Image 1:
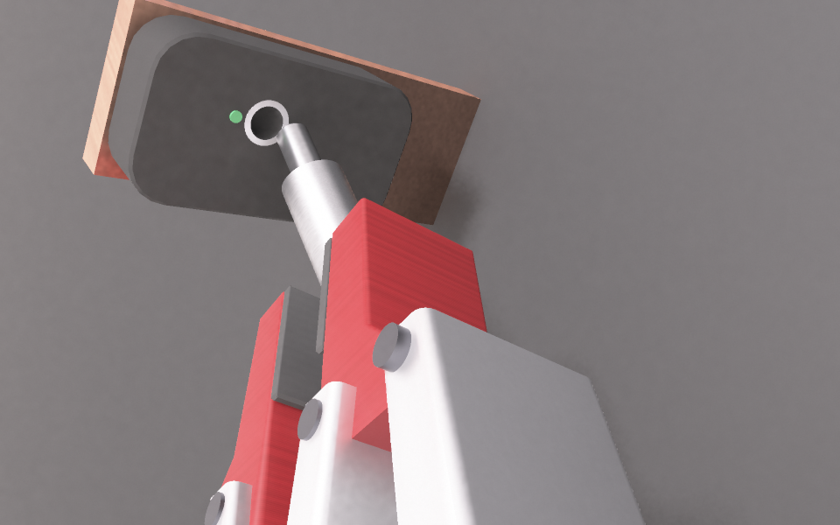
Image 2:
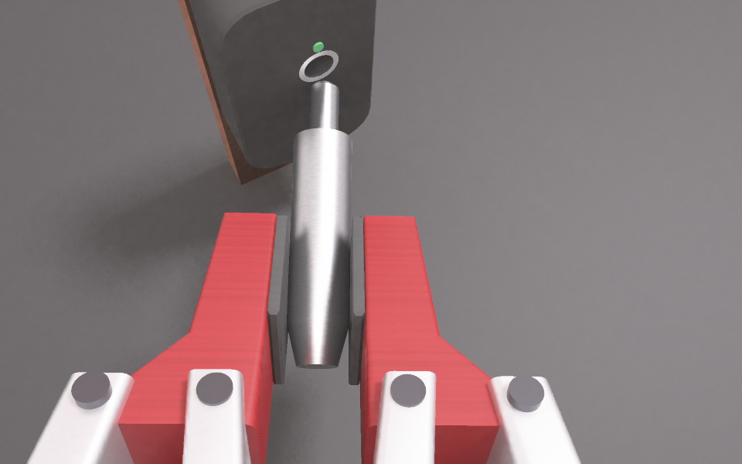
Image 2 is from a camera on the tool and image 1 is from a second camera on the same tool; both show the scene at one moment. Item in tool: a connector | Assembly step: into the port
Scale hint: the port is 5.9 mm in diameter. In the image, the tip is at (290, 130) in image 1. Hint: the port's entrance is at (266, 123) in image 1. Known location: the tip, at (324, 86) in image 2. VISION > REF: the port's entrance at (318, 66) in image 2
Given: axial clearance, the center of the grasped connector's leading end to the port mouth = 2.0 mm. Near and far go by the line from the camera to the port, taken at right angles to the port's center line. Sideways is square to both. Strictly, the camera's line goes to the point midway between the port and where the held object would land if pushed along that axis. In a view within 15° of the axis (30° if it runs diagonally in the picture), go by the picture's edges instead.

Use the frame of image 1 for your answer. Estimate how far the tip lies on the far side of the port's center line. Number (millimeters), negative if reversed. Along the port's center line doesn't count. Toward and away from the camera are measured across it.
3.3
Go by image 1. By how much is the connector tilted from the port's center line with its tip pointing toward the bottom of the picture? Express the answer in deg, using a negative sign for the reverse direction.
-23
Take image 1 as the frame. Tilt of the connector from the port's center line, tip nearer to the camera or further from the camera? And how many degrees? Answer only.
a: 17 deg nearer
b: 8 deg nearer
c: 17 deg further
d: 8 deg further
a
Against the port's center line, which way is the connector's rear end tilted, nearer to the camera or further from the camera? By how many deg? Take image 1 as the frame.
further, 17 deg
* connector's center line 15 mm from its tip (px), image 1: (320, 200)
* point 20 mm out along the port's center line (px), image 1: (320, 165)
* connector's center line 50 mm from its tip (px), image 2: (317, 359)
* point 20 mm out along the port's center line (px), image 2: (370, 153)
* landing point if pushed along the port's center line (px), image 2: (319, 78)
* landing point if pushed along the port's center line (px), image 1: (285, 127)
